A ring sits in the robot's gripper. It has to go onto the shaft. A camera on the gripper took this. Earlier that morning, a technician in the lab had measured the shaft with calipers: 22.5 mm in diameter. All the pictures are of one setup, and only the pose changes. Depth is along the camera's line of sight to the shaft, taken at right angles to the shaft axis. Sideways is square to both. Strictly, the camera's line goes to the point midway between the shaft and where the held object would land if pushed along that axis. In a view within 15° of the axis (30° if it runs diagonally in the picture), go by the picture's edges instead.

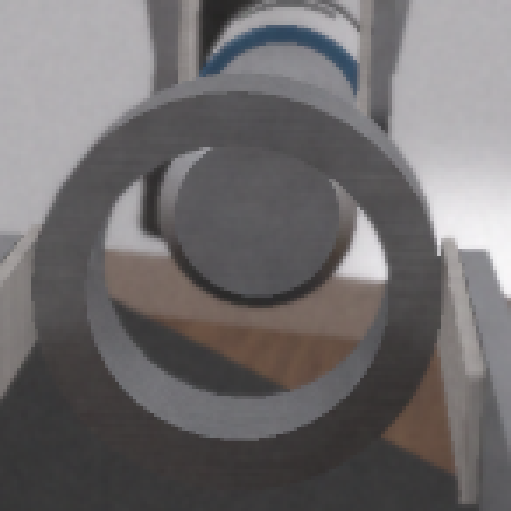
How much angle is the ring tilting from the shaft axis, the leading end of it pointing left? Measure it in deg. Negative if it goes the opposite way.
0

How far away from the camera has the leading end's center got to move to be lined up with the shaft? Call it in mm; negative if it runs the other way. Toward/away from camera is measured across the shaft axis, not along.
0.0
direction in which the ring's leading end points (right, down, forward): [0.00, -0.13, 0.99]

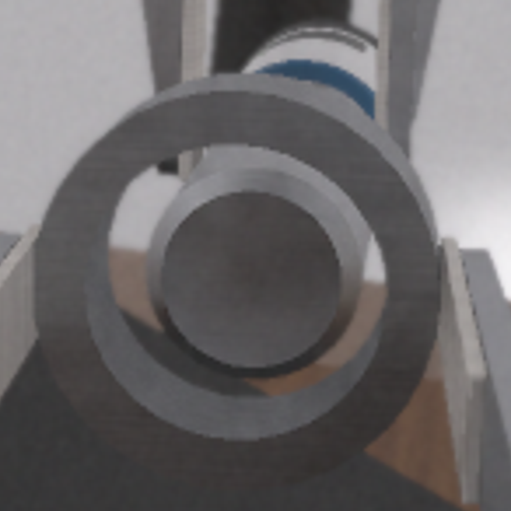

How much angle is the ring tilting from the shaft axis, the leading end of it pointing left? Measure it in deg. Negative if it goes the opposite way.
0

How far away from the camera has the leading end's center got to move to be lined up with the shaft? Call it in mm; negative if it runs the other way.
2.2
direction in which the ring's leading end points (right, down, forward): [0.06, -0.13, 0.99]

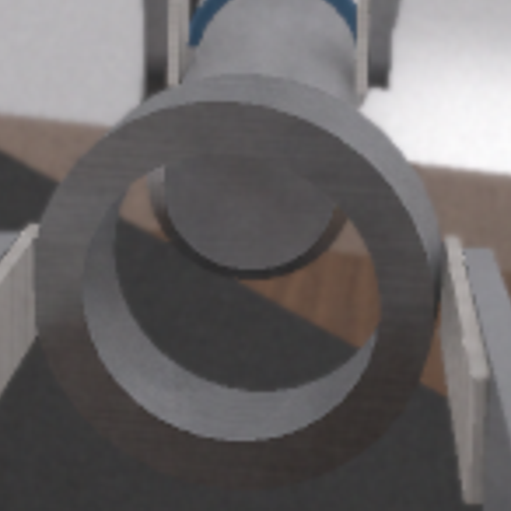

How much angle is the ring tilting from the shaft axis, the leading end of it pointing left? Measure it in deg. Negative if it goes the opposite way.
-7

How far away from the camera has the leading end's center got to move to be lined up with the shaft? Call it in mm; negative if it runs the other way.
-3.7
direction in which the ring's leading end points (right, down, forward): [0.13, -0.21, 0.97]

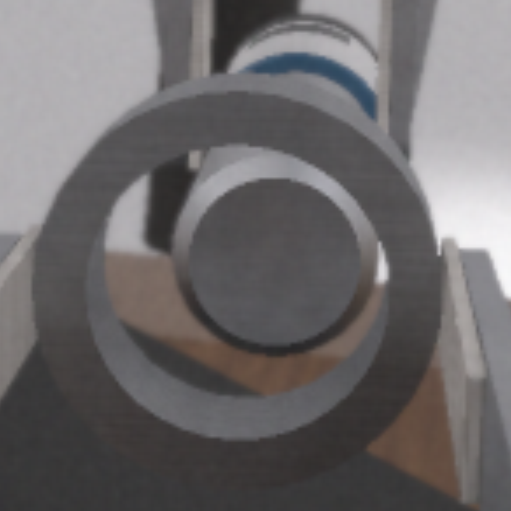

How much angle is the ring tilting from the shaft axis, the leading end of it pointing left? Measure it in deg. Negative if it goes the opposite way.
0

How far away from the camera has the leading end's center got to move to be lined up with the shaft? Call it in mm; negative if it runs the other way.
2.4
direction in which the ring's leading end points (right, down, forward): [0.00, -0.13, 0.99]

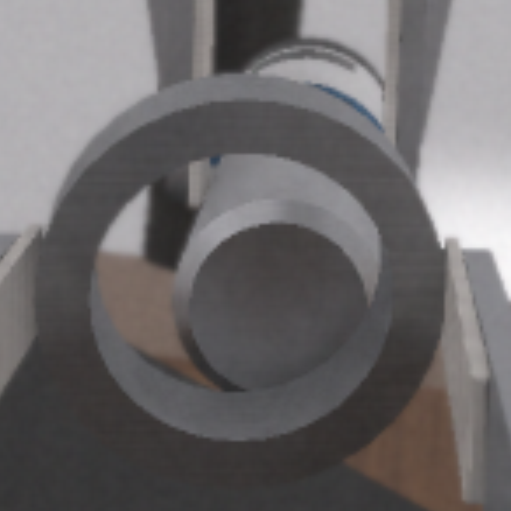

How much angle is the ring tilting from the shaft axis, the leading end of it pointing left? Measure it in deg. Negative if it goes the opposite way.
7

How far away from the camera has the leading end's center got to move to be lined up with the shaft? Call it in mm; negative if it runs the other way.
5.5
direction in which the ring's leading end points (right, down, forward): [-0.10, -0.20, 0.97]

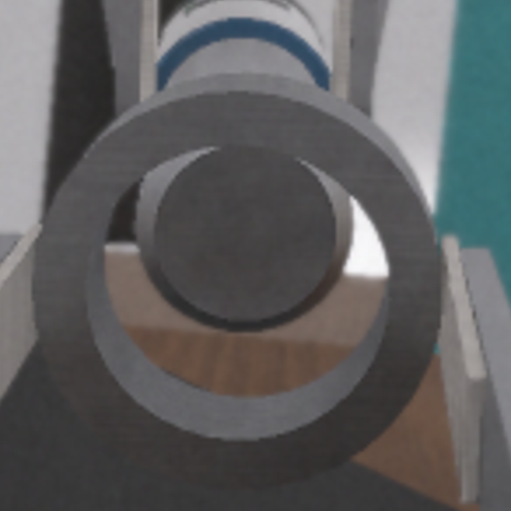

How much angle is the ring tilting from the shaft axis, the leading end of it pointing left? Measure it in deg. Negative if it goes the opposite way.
-5

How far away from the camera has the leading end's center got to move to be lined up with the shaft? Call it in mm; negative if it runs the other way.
-2.5
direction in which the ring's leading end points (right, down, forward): [0.00, -0.13, 0.99]

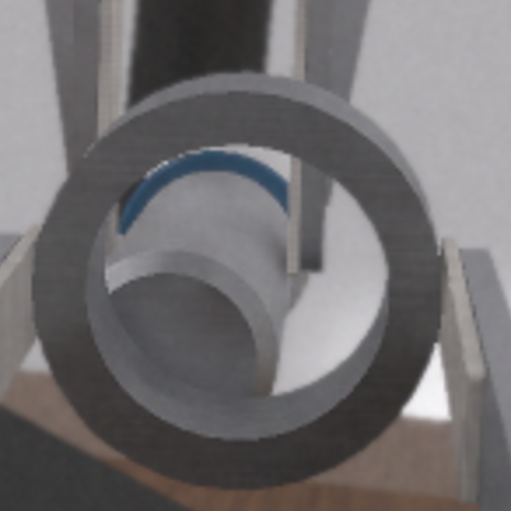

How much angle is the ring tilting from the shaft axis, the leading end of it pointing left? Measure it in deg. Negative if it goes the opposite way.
0

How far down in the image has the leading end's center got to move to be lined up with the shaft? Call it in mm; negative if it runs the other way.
10.7
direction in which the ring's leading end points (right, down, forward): [0.00, -0.13, 0.99]

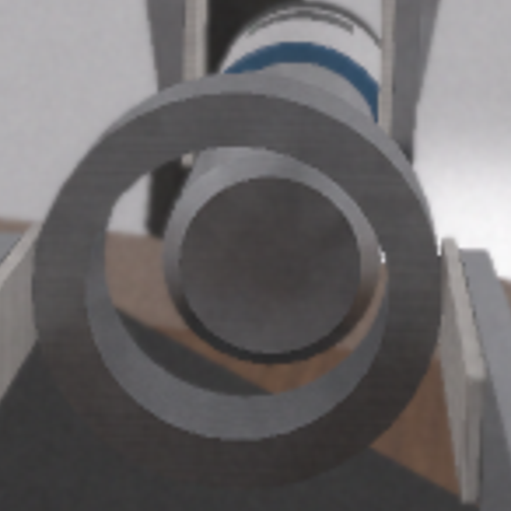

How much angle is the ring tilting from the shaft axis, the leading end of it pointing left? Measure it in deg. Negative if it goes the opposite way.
0

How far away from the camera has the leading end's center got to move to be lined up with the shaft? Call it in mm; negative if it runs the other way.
0.3
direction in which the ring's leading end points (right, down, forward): [0.01, -0.14, 0.99]
